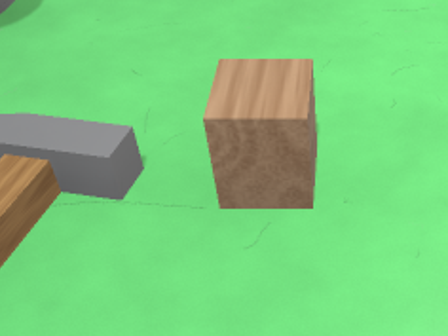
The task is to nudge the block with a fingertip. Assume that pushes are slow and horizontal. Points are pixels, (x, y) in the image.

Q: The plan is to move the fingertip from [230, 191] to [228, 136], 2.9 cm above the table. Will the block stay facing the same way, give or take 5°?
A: No
